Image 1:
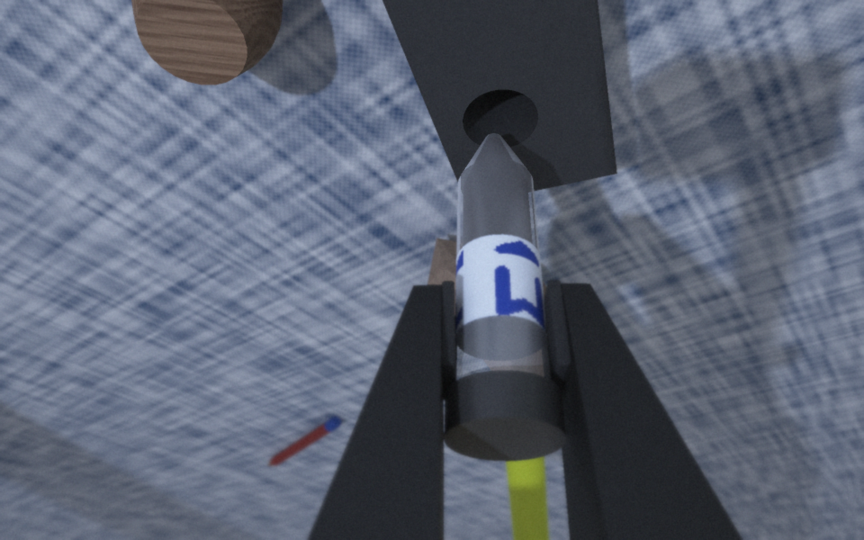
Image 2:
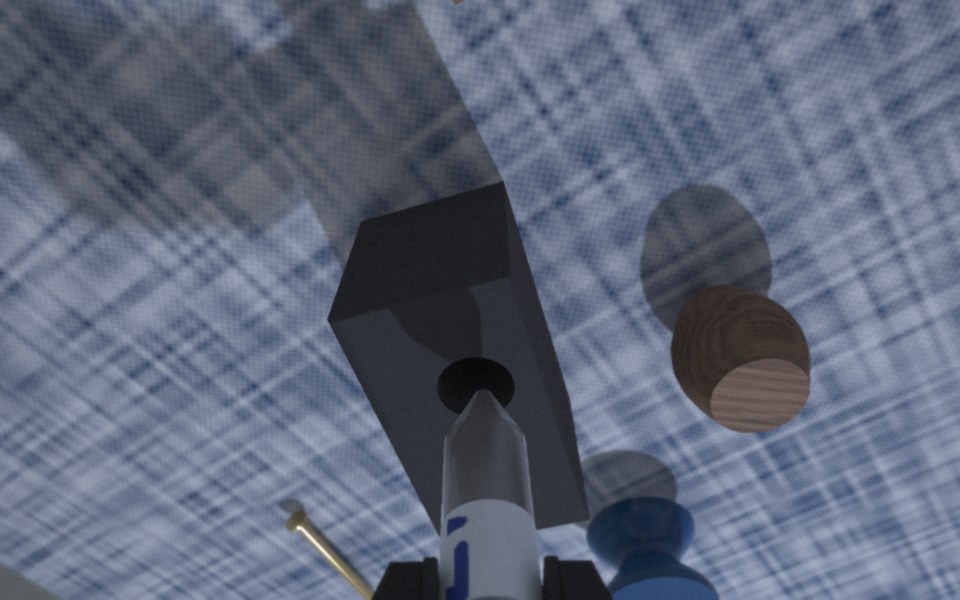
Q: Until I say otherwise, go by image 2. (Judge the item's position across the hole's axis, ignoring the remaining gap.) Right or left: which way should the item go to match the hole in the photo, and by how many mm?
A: Left, 1 mm
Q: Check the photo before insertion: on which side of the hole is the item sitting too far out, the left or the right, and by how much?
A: The right, 1 mm
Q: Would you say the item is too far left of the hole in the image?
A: No
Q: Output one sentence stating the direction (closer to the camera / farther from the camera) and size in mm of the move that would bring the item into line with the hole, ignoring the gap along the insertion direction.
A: Move it 1 mm farther from the camera.
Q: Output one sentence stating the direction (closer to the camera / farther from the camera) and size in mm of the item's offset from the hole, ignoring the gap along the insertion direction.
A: The item is 1 mm closer to the camera.
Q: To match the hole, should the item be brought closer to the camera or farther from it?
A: Farther
